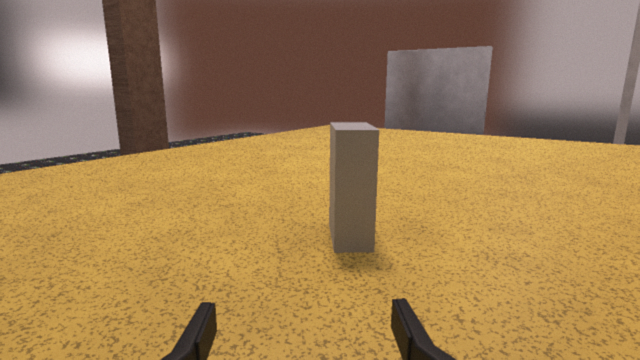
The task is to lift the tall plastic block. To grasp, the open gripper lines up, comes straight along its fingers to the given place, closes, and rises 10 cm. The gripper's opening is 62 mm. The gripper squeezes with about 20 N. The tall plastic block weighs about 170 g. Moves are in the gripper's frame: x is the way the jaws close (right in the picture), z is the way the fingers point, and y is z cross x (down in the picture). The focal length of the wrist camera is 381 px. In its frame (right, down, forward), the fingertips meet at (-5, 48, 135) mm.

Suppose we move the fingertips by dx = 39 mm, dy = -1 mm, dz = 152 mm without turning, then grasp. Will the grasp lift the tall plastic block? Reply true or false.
false

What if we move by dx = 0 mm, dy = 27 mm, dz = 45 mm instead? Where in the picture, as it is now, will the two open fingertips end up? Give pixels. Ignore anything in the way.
(240, 311) and (368, 308)

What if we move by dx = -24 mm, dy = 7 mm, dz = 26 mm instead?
(173, 297) and (321, 294)
